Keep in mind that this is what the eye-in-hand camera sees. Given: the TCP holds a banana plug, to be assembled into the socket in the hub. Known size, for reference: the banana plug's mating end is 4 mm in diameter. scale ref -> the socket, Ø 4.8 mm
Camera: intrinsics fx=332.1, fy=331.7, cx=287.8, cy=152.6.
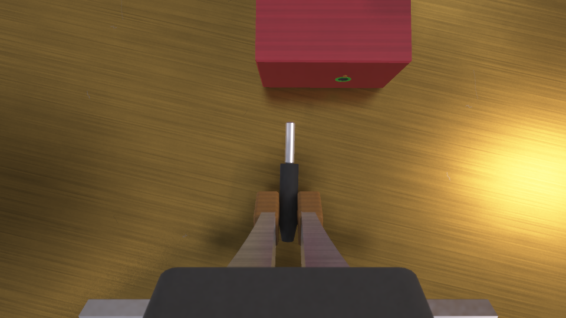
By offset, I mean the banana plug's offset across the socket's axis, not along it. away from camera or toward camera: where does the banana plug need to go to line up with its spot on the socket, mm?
away from camera, 8 mm
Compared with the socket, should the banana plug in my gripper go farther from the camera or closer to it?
It should go farther from the camera.
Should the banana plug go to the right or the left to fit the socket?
It should go to the right.
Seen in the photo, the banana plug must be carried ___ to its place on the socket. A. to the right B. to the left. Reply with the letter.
A
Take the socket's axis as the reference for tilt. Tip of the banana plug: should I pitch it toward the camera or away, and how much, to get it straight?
Away, 3°
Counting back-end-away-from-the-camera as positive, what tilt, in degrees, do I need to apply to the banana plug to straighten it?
-3 degrees
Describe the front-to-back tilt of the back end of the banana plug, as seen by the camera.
Leaning away from the camera
